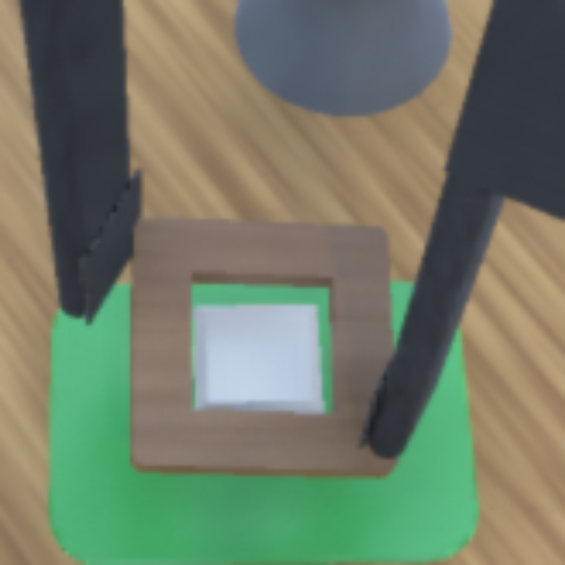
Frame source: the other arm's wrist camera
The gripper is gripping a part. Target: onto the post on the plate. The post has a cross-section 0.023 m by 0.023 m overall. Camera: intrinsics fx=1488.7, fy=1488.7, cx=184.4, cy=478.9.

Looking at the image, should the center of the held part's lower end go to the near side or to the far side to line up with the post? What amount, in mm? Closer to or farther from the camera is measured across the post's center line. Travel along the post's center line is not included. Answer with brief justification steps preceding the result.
Lower end at (259, 351), post at (258, 354)
Gap along the axis ≈ 4.9 mm
Pushed straight on, it lands at (258, 364)
Its miss has a component of 9.9 px to the near side
Scale that way ≈ 4.84 px/mm
Offset = 9.9 / 4.84 = 2.0 mm
Answer: far side, 2.0 mm
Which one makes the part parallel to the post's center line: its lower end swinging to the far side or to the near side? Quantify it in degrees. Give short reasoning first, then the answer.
Lower end at (259, 351)
10 mm back along its center line: (268, 331)
If it were straight, that would be at (263, 324)
The difference has a component of 5.7 px to the near side
At about 5.06 px/mm, that's 5.7 / 5.06 = 1.1 mm
Its top leans asin(1.1 / 10) = 6° that way, so its lower end points to the far side
Answer: near side, 6°
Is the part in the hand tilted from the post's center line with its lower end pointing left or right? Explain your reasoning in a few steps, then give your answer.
Lower end at (259, 351)
10 mm back along its center line: (268, 331)
If it were straight, that would be at (263, 324)
The difference has a component of 6.0 px right
At about 5.78 px/mm, that's 6.0 / 5.78 = 1.0 mm
Its top leans asin(1.0 / 10) = 6° that way, so its lower end points left
Answer: left
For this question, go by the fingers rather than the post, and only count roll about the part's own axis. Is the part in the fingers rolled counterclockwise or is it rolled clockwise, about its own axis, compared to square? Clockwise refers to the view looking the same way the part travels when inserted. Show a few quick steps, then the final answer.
Across its lower end, its midline runs from (130, 347) to (387, 355)
Square in the fingers, that would run from (145, 292) to (375, 411)
So it's rolled about 27° counterclockwise
Answer: counterclockwise
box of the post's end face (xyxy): [205, 308, 313, 402]
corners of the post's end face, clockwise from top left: (205, 310), (307, 308), (313, 400), (207, 402)
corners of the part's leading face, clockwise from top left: (131, 228), (381, 238), (392, 479), (129, 473)
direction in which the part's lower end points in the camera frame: [-0.10, 0.28, 0.96]
